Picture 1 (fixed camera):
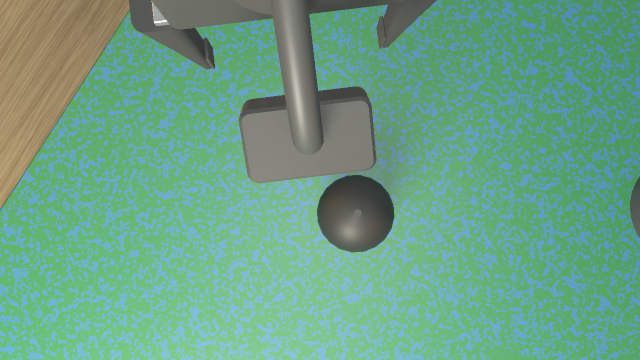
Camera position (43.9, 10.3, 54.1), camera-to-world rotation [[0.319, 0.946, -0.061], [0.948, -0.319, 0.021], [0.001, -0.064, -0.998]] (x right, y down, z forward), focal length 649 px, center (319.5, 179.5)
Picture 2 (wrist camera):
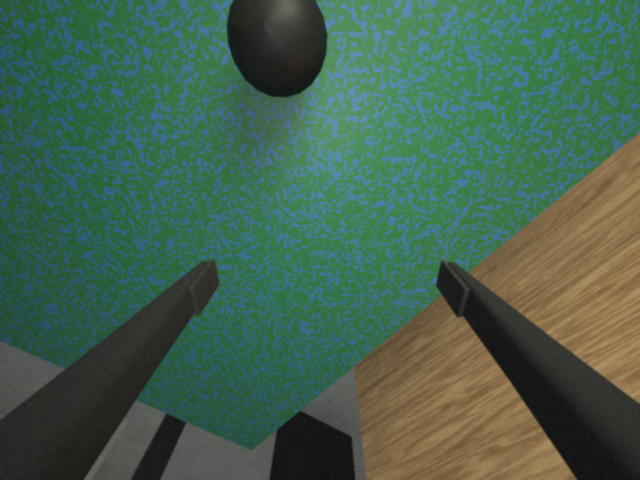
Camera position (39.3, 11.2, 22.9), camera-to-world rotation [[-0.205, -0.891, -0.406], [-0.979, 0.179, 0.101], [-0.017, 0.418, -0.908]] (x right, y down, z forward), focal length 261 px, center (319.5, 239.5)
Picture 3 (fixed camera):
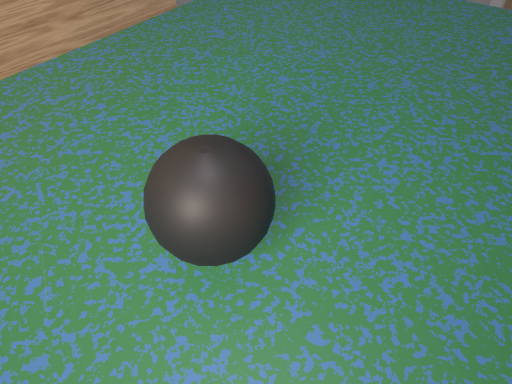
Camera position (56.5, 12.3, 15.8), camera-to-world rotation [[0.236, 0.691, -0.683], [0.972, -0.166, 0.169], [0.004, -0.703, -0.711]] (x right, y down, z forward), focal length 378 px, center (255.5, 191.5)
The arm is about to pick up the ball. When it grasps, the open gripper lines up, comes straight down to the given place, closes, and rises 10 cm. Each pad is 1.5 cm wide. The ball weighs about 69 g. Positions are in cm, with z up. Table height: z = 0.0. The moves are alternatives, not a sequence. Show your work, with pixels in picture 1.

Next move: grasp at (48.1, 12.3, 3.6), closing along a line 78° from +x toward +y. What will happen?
Open fingertips: (292, 273) and (432, 256)
Their height above the table: 3.6 cm
Way in: clear.
Between the pads: nothing. They close 0.3 cm to the side of it.
Answer: The fingers miss it, and close on air.

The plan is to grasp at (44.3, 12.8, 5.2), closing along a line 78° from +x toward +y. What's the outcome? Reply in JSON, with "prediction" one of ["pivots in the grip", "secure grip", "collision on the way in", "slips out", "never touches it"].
Open fingertips: (281, 225) and (425, 207)
Their height above the table: 5.2 cm
Way in: clear.
The fingers overlap it by 0.8 cm from their tips.
They meet a corner or a slope.
That's too steep for friction to hold.
Answer: {"prediction": "slips out"}
